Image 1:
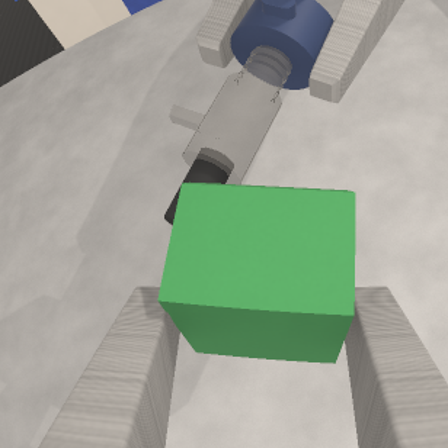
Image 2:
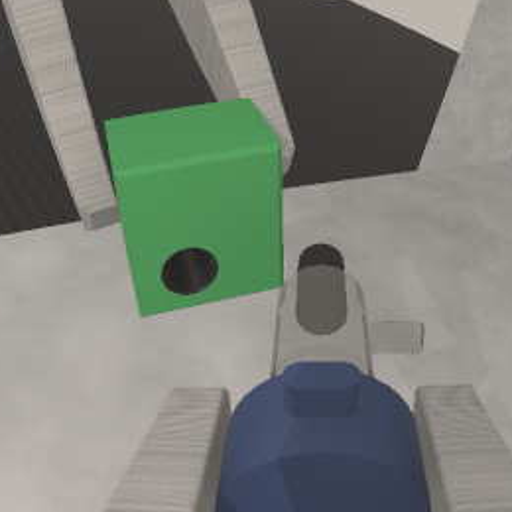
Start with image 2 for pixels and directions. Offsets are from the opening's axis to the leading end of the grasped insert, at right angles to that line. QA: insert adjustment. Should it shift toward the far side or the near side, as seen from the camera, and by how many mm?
Near side, 8.3 mm
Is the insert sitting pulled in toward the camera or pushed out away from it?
Pushed out away from the camera, 8.3 mm.
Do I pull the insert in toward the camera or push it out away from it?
Pull it in toward the camera, 8.3 mm.
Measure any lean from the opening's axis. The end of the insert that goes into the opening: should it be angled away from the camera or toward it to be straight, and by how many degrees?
Toward the camera, 16°
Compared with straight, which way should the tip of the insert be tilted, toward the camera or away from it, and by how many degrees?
Toward the camera, 16°
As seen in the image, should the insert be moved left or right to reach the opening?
Left
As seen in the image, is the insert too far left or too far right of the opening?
Too far right
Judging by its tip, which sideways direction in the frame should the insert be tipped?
Left
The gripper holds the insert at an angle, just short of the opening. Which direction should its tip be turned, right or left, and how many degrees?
Left, 16 degrees
